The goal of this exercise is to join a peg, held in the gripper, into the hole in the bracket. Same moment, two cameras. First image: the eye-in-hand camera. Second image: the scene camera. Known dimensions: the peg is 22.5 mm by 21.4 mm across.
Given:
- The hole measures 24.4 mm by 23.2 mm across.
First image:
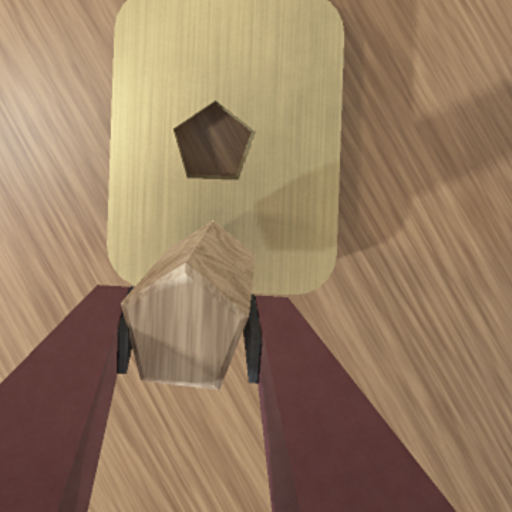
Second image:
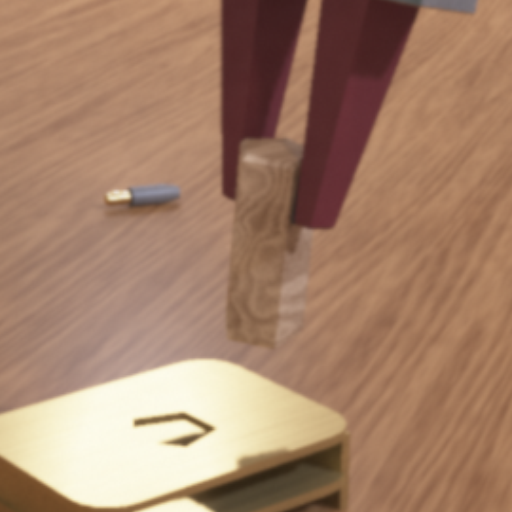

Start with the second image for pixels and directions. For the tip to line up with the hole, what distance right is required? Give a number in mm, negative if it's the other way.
-24
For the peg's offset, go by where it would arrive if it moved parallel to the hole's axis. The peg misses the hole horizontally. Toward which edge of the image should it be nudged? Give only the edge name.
left
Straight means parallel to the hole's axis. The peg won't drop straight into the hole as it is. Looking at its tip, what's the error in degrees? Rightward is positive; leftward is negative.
-4°
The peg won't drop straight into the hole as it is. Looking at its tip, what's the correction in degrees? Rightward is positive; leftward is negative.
+4°
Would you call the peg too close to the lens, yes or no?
No
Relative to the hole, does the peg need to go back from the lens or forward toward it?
Forward toward the lens, 19 mm.
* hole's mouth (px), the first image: x=214, y=143
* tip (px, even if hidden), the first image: x=211, y=264
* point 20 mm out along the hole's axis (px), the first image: x=215, y=145
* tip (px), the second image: x=259, y=332
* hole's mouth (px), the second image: x=171, y=429
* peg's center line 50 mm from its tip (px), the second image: x=276, y=163
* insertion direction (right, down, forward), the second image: [-0.01, 0.95, 0.31]
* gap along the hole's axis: 21 mm
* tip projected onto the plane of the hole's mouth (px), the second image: x=259, y=401
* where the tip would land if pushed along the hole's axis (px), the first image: x=210, y=249
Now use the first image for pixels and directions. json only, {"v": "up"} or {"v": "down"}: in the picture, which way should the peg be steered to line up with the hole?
{"v": "up"}
